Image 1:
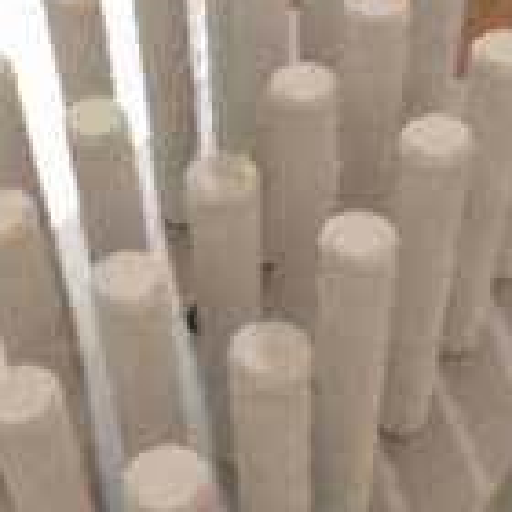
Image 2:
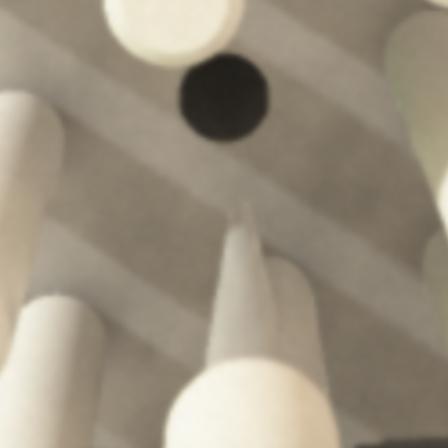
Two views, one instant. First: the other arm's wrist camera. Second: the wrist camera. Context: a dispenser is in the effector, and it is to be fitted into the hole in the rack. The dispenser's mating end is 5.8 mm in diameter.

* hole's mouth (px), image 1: (207, 319)
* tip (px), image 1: (198, 148)
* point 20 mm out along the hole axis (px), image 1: (200, 241)
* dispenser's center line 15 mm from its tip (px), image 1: (191, 67)
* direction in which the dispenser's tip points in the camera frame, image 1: [0.04, 0.59, 0.81]
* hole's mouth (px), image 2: (224, 97)
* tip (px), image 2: (240, 203)
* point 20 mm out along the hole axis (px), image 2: (225, 146)
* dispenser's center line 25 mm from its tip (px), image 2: (244, 300)
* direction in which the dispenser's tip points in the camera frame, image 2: [0.01, -0.11, 0.99]
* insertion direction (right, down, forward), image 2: [0.00, -0.11, 0.99]
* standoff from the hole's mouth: 41 mm
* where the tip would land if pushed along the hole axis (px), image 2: (233, 93)
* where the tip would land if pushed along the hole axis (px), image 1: (212, 320)
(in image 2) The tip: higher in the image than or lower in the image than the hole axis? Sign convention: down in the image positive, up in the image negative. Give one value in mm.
0
